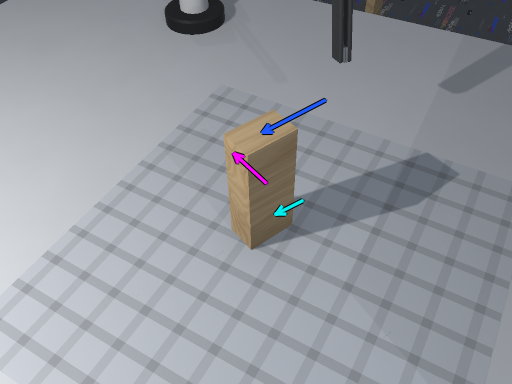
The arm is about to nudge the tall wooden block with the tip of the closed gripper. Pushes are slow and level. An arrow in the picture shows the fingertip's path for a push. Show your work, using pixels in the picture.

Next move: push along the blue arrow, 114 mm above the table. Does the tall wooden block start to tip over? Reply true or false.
Center of mass: [261, 184]
Path: [324, 100] to [263, 132]
The push is 114 mm up, and the edge of the base is 25 mm past the center of mass.
Tipping takes table friction over about 0.2, and most tables have more.
Answer: true
